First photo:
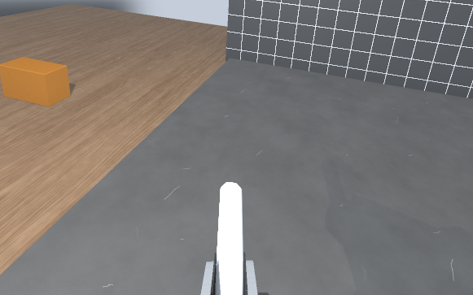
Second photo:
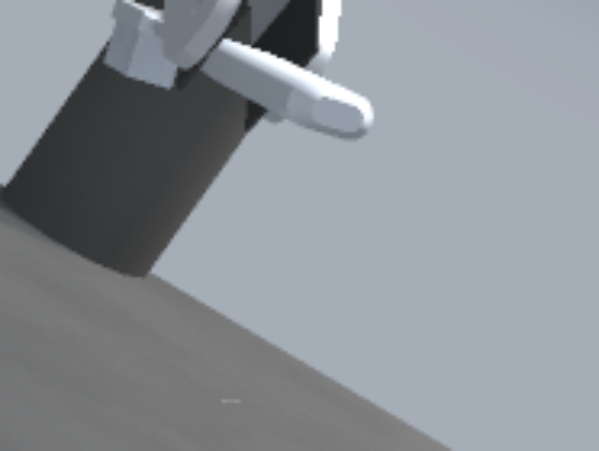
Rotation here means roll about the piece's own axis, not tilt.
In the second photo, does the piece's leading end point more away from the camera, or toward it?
Toward
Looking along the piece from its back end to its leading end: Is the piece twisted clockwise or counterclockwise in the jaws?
Clockwise
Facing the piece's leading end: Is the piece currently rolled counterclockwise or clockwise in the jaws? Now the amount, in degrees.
Counterclockwise, 14.5°
